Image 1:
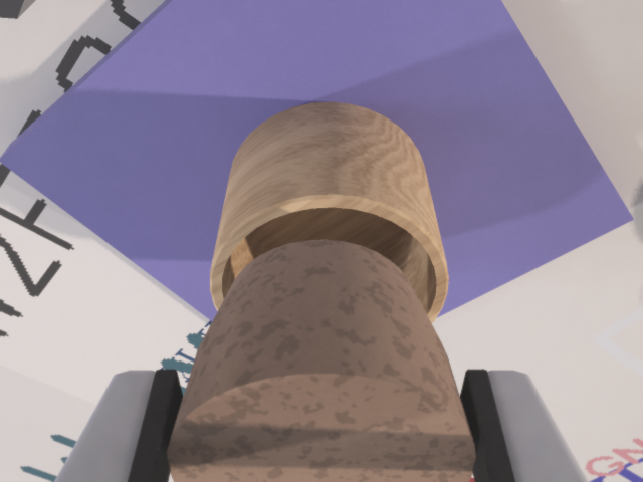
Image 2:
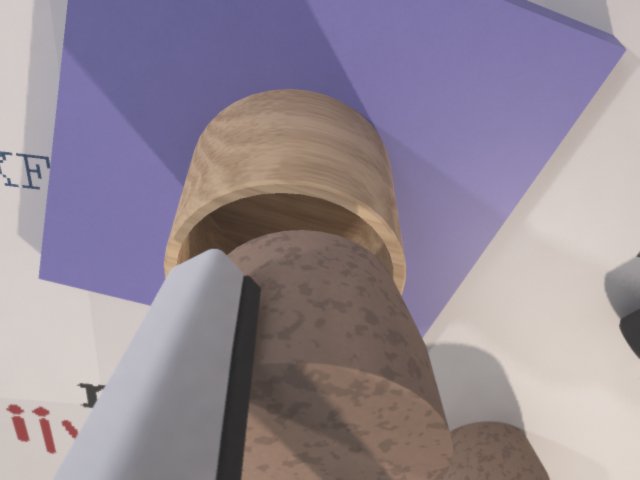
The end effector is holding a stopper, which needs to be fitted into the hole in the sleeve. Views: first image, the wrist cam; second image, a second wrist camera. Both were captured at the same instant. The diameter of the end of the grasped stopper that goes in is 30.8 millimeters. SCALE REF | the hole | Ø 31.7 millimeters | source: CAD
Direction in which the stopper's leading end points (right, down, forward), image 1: [0.00, -0.64, 0.77]
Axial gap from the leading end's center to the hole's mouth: 7.5 mm
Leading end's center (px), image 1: [321, 311]
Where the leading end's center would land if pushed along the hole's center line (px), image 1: [321, 273]
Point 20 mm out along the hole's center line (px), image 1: [330, 406]

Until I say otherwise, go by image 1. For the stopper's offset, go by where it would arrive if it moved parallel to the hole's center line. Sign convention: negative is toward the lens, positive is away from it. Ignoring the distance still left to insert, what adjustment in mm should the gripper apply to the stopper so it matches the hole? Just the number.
3.9

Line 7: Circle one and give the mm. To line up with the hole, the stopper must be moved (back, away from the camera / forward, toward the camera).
Back, away from the camera, 3.9 mm
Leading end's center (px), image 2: [302, 303]
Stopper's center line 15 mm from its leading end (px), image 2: [299, 396]
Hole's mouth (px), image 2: [285, 280]
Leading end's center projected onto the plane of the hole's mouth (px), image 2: [303, 265]
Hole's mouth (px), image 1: [329, 292]
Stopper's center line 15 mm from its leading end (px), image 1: [321, 405]

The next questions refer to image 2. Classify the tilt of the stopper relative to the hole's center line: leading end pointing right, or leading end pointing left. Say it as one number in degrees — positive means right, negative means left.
0.0
